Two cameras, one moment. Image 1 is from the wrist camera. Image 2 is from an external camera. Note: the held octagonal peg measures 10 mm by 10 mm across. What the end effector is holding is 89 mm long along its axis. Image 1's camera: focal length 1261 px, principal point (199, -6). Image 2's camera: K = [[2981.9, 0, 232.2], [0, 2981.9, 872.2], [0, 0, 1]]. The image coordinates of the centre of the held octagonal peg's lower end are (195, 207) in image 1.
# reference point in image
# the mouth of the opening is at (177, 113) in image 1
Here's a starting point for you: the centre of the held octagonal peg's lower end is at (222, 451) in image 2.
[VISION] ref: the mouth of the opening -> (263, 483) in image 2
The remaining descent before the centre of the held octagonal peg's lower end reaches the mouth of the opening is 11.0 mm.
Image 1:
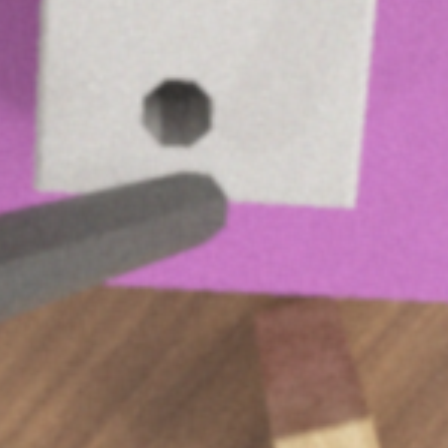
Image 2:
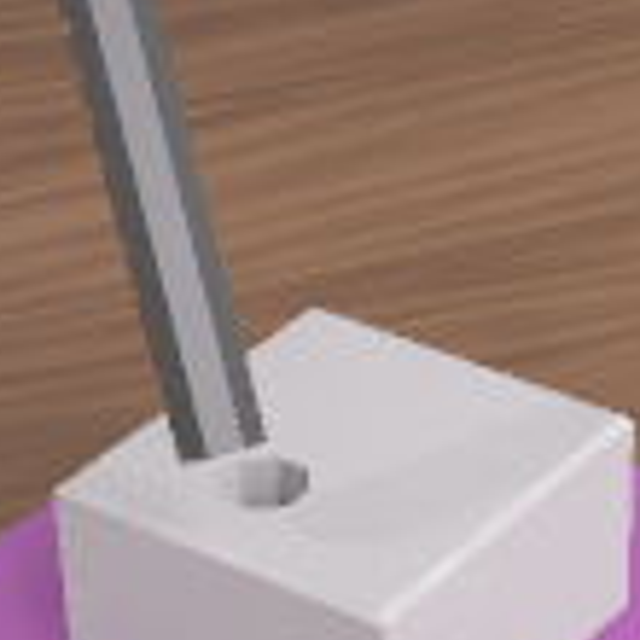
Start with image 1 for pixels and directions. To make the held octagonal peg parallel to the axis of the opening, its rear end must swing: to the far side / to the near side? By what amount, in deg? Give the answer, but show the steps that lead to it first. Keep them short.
Tip at (195, 207)
30 mm back along its center line: (96, 236)
If it were straight, that would be at (200, 305)
The difference has a component of 60.1 px to the near side
At about 7.75 px/mm, that's 60.1 / 7.75 = 7.8 mm
Its rear end leans asin(7.8 / 30) = 15° that way, so its tip points to the far side
So: 15 degrees to the far side
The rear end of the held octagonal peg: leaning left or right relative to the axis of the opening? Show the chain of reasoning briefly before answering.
Tip at (195, 207)
30 mm back along its center line: (96, 236)
If it were straight, that would be at (200, 305)
The difference has a component of 102.0 px left
At about 8.43 px/mm, that's 102.0 / 8.43 = 12.1 mm
Its rear end leans asin(12.1 / 30) = 24° that way, so its tip points right
So: left
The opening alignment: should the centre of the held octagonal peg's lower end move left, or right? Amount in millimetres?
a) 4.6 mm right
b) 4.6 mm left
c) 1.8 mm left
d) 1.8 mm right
c
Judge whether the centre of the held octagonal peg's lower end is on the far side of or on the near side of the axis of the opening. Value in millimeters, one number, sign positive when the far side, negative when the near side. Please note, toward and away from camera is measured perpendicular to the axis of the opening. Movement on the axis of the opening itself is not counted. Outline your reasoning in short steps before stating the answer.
Image 1: tip at (195, 207), opening at (177, 113)
Image 2: tip at (222, 451), opening at (263, 483)
Let g be the gap along the axis, d the offset away from image 1's camera, and s the offset to the right in image 1
s ≈ 1.8 mm
In image 1 it looks 13.3 mm out along the axis: 0.31 g + 0.95 d - 0.01 s = 13.3
In image 2 it looks 3.9 mm out along the axis: 0.84 g - 0.46 d - 0.31 s = 3.9
Solving: g = 11.0 mm, d = 10.4 mm
So: 10.4
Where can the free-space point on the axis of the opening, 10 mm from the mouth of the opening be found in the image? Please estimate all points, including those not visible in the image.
(178, 135)
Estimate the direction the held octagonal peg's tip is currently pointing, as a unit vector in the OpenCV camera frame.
[0.39, 0.04, 0.92]
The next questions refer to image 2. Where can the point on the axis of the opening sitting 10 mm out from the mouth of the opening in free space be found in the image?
(258, 410)
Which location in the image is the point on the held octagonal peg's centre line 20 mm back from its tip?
(177, 275)
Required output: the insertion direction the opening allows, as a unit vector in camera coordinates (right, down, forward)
[0.06, 0.76, 0.65]
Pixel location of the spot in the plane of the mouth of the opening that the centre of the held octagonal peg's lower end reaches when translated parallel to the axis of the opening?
(228, 532)
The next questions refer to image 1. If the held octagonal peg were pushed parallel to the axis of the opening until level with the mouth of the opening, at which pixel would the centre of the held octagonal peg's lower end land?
(193, 178)
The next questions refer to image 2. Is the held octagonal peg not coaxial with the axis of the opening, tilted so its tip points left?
no
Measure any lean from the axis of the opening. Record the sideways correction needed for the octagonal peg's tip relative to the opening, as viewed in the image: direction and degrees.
Left, 11°
